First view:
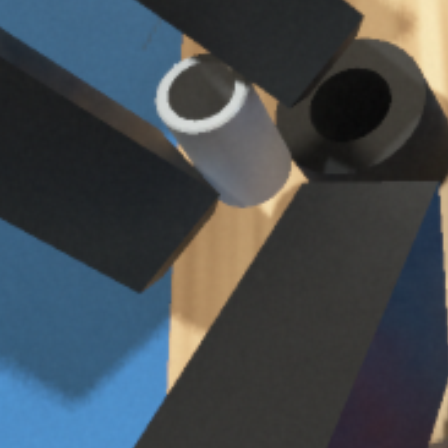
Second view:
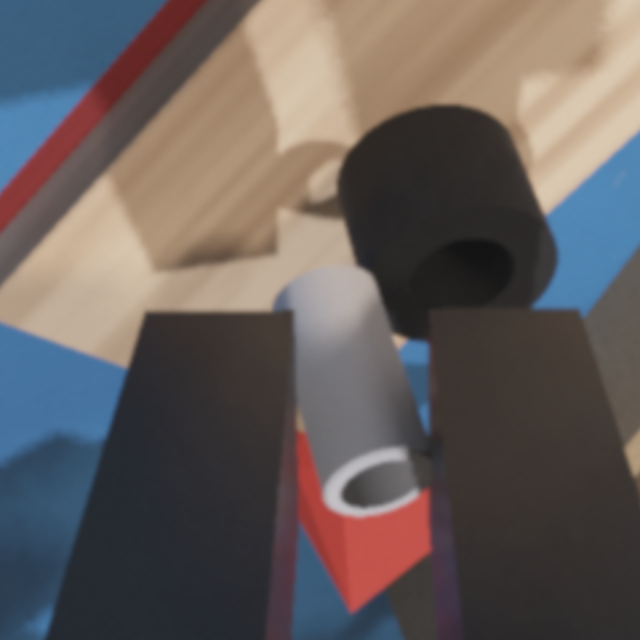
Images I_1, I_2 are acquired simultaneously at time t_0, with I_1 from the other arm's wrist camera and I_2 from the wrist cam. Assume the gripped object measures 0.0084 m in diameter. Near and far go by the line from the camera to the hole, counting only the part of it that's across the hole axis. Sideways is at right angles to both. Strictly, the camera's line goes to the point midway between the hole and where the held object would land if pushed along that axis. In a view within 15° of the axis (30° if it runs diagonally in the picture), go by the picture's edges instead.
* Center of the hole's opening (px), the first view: (350, 104)
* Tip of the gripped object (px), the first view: (250, 169)
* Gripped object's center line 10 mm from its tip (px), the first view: (222, 124)
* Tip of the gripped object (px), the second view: (323, 300)
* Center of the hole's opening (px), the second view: (462, 276)
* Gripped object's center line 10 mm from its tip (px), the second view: (357, 406)
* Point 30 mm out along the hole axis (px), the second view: (576, 607)
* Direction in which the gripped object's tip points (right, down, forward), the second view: [-0.26, -0.68, 0.68]
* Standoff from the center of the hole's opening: 1.8 mm
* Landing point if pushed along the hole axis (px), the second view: (319, 283)
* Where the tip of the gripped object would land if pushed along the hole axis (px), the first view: (256, 176)
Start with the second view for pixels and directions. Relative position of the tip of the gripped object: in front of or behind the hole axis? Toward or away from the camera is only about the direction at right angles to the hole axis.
In front
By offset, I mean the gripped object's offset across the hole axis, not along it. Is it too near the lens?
Yes
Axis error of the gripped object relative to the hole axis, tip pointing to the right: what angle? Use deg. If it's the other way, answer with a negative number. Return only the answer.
-3
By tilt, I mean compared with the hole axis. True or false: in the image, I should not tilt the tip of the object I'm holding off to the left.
True
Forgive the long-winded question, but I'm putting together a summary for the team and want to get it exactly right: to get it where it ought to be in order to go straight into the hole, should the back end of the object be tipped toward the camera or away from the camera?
Toward
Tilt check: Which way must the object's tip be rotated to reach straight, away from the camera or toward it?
The tip must be rotated 5° away from the camera.
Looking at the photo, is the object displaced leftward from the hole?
Yes
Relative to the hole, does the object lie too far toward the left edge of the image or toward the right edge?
It lies too far toward the left edge.
